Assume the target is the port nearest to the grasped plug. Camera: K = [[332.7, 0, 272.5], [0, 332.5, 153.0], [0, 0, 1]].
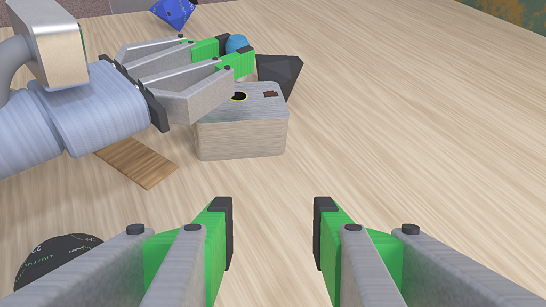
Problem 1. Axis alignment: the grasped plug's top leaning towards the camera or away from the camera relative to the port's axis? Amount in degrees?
2° away
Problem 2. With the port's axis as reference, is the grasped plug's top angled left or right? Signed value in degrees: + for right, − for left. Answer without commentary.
0
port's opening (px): (238, 95)
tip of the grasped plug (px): (238, 79)
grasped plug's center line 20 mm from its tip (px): (238, 59)
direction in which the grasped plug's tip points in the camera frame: [-0.05, 0.76, 0.65]
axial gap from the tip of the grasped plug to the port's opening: 17.0 mm
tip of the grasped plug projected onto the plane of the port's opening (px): (238, 95)
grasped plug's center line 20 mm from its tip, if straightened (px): (238, 59)
